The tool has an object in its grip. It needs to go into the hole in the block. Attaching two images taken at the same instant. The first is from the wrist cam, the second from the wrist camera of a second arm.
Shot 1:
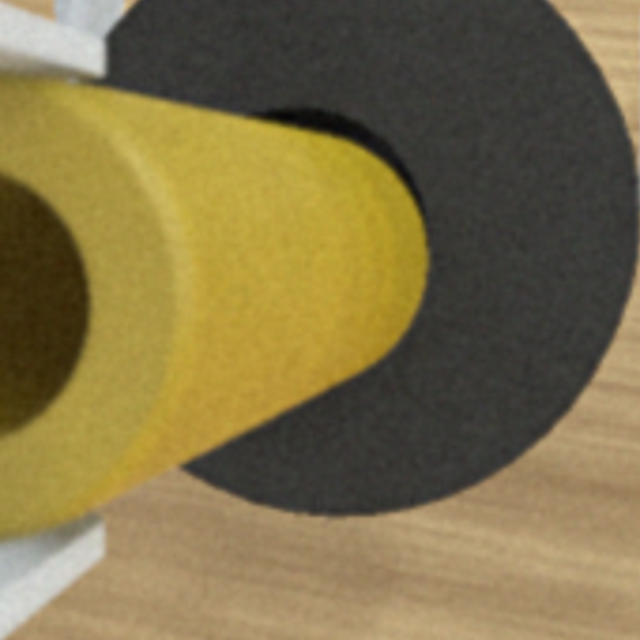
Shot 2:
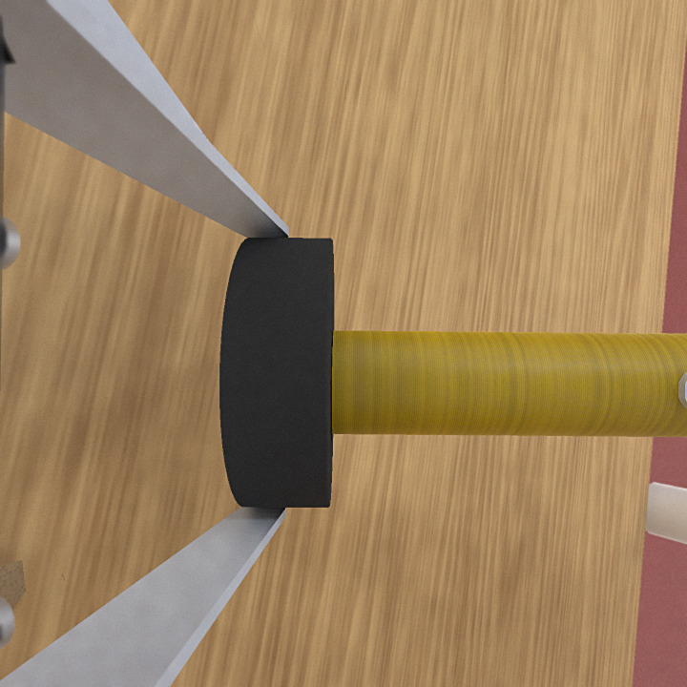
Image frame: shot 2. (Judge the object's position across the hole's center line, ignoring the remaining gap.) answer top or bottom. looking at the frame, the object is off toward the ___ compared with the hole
top

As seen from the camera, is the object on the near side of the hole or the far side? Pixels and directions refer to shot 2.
far
